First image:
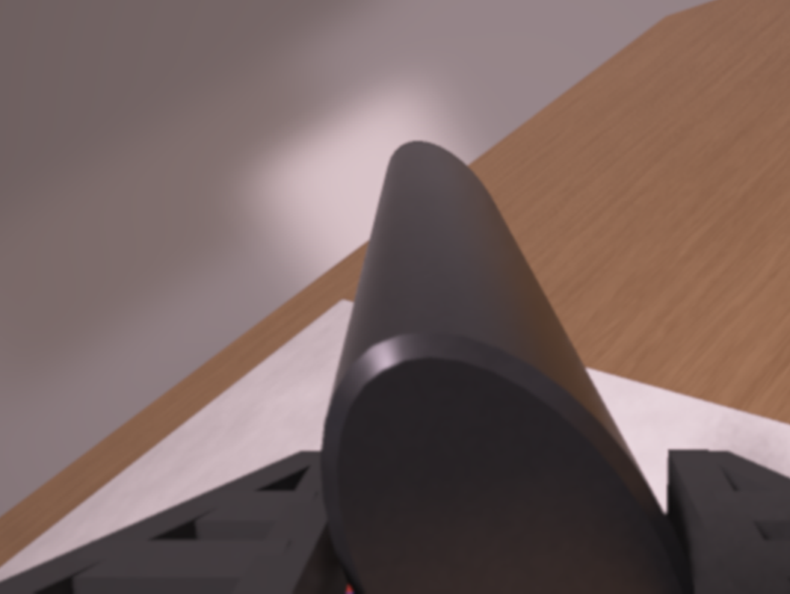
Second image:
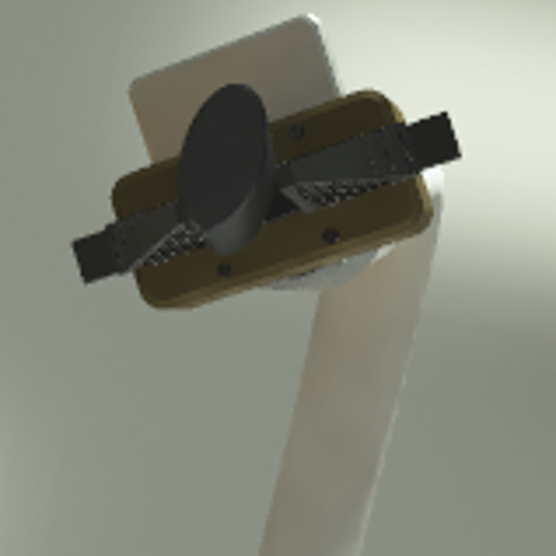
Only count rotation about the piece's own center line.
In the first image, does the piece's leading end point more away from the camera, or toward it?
away

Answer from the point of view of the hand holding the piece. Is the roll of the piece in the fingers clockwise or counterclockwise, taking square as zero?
counterclockwise

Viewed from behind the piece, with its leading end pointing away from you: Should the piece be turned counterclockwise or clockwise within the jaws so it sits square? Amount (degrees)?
clockwise, 30°

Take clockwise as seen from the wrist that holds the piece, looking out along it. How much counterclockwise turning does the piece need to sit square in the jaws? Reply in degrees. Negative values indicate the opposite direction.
-30

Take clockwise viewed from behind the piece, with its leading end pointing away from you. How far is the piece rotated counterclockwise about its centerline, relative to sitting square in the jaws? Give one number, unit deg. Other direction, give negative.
30
